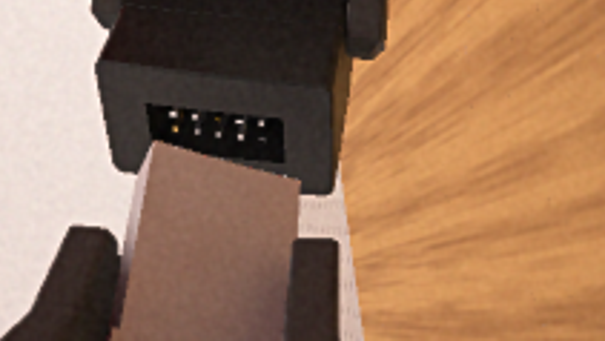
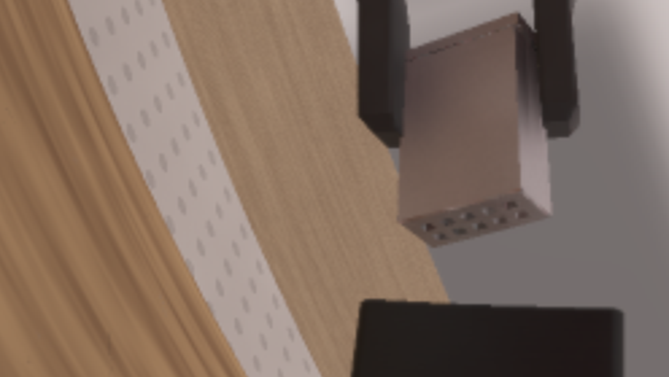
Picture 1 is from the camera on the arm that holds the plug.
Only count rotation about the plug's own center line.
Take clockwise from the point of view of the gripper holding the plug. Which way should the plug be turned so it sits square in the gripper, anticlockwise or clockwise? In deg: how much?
22.4° anticlockwise
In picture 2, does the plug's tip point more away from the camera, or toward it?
Toward
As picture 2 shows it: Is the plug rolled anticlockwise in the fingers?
Yes
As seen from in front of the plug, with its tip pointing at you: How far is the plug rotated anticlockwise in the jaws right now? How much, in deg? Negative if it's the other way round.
22.4
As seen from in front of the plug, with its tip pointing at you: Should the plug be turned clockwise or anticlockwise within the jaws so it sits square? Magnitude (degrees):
22.4° clockwise
